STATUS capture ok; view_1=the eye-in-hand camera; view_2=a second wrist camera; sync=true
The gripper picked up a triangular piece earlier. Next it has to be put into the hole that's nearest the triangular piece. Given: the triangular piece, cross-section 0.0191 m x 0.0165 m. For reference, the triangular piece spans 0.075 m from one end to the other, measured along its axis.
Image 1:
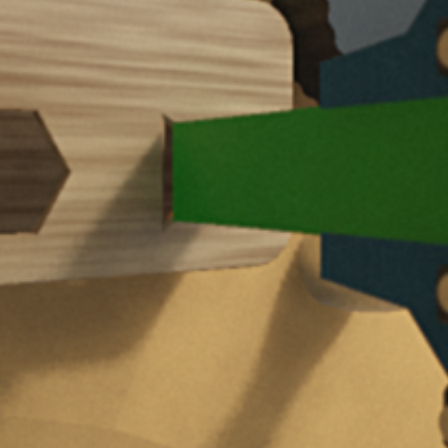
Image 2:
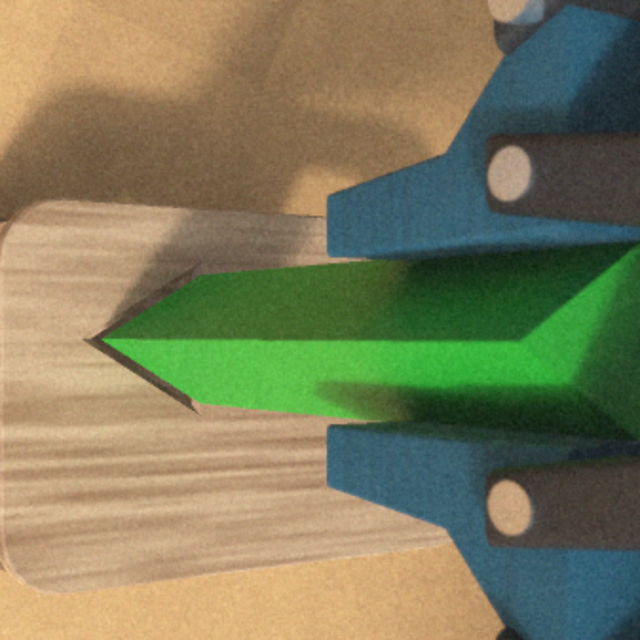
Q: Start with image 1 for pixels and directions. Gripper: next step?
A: It's lined up and straight, so slide it straight in.
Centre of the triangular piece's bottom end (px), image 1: (197, 171)
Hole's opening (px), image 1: (191, 172)
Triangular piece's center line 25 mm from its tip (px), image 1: (273, 171)
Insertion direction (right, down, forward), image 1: [-0.51, 0.00, 0.86]
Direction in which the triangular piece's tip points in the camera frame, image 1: [-0.51, 0.00, 0.86]
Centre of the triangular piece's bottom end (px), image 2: (168, 339)
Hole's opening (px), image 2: (162, 338)
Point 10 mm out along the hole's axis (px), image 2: (199, 338)
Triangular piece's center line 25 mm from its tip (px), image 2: (270, 339)
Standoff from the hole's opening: 2 mm
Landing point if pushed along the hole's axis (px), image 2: (161, 339)
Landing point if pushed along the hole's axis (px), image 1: (192, 171)

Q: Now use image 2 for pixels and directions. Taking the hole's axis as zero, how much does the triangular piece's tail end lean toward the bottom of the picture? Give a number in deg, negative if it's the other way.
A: 0
